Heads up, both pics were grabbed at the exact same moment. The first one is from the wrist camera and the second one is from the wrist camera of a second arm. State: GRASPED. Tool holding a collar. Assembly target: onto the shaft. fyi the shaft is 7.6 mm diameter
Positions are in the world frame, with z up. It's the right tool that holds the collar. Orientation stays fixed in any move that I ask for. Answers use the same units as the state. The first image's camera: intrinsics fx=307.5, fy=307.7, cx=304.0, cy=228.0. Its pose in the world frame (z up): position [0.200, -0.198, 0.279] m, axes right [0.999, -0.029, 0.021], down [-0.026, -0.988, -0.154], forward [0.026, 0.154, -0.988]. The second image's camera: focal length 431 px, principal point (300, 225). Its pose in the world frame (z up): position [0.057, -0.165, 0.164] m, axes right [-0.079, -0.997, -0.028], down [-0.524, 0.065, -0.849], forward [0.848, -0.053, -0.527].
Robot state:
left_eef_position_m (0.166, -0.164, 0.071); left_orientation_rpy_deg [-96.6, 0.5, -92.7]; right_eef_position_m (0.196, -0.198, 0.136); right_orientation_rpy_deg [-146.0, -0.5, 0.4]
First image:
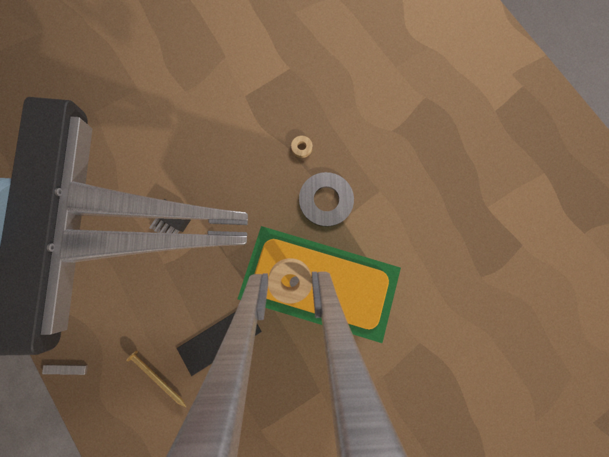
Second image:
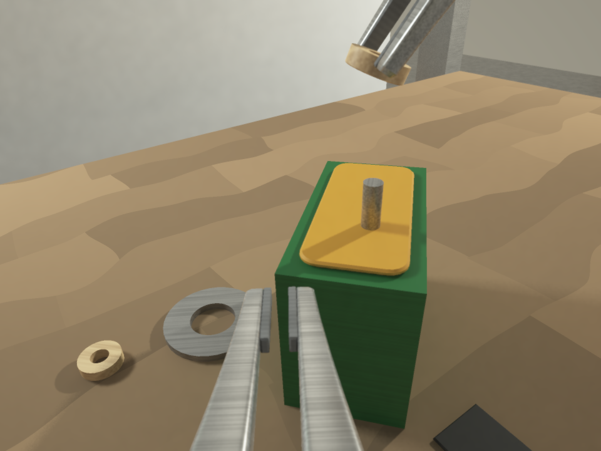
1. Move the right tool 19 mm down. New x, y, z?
(0.196, -0.198, 0.117)
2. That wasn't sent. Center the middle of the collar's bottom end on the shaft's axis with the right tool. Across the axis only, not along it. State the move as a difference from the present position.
(0.002, -0.003, 0.000)
